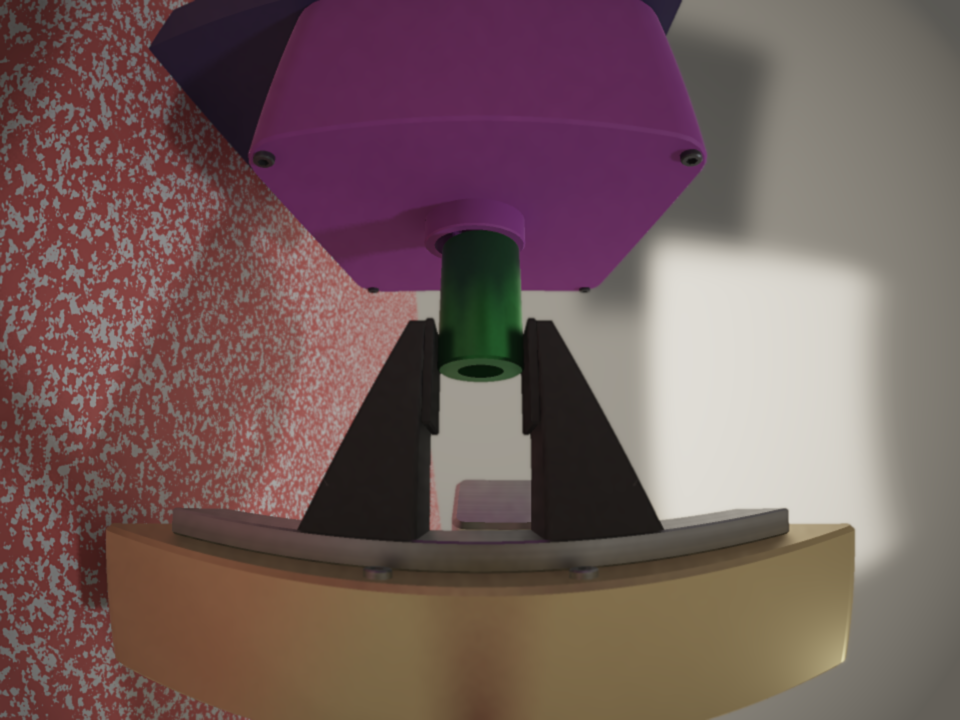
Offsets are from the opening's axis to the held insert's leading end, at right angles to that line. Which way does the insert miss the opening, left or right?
right
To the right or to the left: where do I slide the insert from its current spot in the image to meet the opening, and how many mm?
To the left, 1.5 mm
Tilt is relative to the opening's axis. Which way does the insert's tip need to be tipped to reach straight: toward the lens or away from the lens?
Toward the lens, by 11°.
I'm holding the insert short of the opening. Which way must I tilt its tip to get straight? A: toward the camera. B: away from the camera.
A
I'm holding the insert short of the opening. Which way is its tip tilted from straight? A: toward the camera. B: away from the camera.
B
